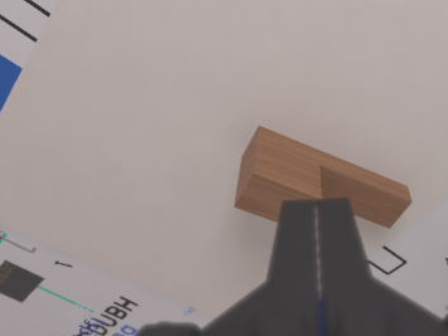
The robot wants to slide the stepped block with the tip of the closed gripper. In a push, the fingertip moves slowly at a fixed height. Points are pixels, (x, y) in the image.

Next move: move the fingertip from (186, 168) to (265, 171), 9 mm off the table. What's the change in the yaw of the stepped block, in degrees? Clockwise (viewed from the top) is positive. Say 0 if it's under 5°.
6
